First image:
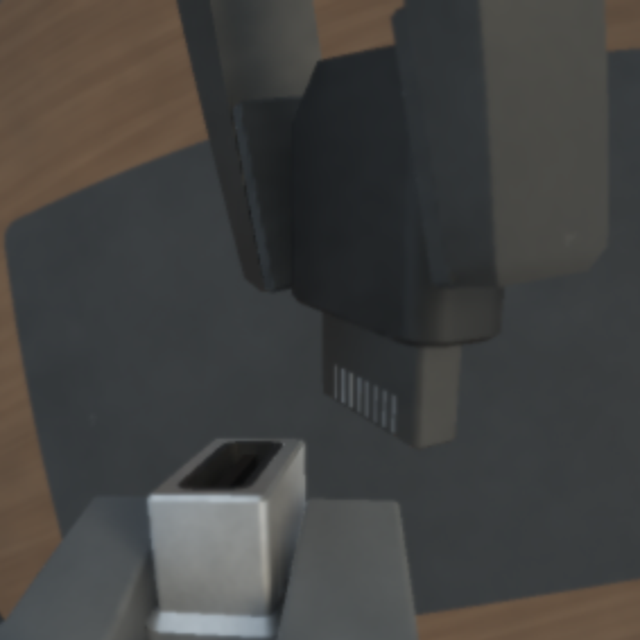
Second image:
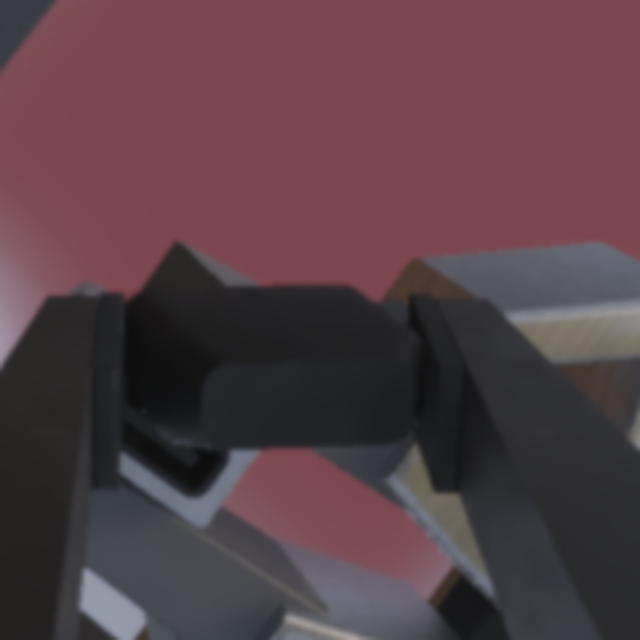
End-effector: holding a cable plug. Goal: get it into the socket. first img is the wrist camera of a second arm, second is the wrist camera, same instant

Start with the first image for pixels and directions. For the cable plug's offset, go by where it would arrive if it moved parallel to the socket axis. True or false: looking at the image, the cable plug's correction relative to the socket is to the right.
False
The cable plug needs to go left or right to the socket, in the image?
Left
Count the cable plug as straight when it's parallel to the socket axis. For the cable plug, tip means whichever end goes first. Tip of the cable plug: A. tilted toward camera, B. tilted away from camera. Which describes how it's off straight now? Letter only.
B
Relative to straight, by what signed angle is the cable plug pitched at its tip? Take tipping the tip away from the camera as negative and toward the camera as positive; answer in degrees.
-11°
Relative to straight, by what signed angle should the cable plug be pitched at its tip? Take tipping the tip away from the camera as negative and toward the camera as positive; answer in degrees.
+11°
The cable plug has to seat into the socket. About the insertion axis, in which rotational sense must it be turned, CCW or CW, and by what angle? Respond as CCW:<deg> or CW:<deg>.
CW:35
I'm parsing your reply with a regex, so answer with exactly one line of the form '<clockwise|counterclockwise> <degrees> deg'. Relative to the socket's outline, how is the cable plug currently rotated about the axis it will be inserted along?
counterclockwise 35 deg
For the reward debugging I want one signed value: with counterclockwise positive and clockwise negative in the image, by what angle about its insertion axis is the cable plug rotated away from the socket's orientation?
35°
